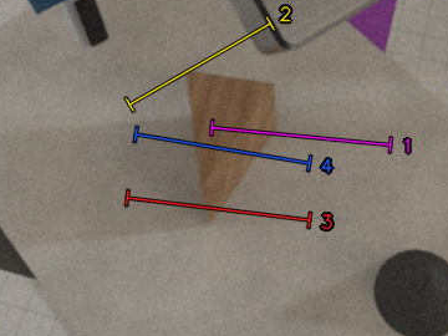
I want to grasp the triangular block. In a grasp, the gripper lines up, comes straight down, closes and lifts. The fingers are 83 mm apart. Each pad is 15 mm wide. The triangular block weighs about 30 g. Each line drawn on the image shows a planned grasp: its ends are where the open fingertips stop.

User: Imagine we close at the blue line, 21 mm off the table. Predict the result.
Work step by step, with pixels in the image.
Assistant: Open fingertips: (135, 134) and (309, 163)
Way in: clear.
The fingers overlap it by 23 mm from their tips.
Width at the pads: 28 mm
Once gripped, the pads press on it about 20° from head-on.
Weight: about 30 g
Center of mass: (224, 134), 7 mm horizontally from the middle of where it's gripped
The pads can hold that.
Answer: It's held firmly, and lifts cleanly.
